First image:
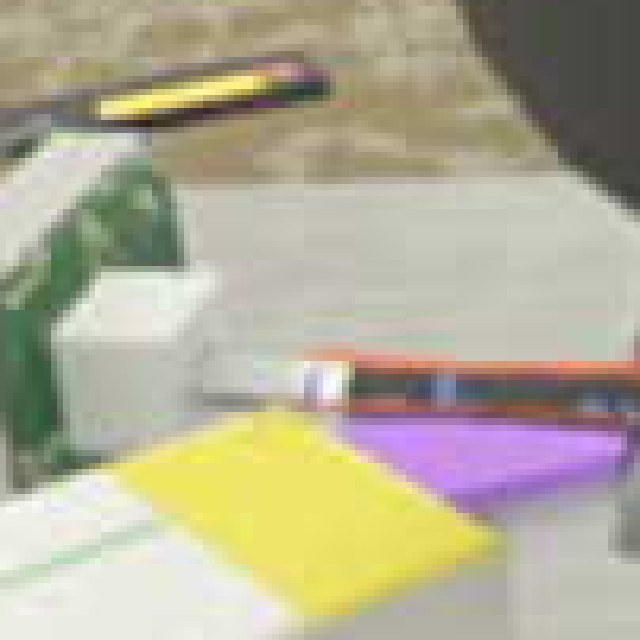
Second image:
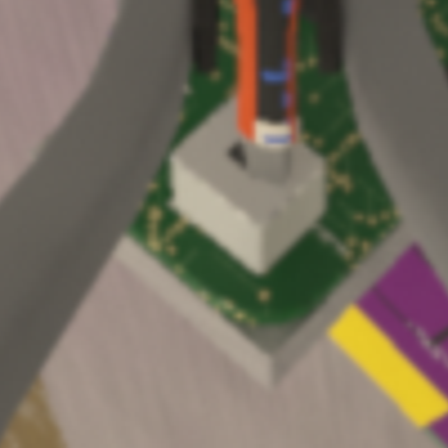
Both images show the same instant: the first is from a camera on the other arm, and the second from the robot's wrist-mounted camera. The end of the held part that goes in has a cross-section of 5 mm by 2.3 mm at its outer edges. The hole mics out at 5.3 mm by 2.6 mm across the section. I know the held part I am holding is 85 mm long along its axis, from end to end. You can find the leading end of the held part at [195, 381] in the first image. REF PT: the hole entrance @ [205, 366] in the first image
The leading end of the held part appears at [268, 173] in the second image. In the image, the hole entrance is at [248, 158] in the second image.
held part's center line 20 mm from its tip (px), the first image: [396, 388]
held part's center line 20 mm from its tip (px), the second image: [267, 85]
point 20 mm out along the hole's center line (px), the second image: [246, 70]
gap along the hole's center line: 0.0 cm
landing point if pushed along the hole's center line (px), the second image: [268, 174]
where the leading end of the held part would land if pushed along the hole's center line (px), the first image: [194, 381]
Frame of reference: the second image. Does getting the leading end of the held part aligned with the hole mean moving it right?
no
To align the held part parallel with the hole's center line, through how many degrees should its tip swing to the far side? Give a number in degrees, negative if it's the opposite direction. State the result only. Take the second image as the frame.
0
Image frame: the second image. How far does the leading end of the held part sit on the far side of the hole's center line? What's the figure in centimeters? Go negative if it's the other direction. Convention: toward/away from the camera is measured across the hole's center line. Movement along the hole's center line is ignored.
-0.2
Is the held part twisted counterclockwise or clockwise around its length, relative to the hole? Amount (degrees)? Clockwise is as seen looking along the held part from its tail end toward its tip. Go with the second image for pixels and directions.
Can't tell exactly from this view: somewhere between 1 deg counterclockwise and 31 deg counterclockwise. A closer look or another angle would help.
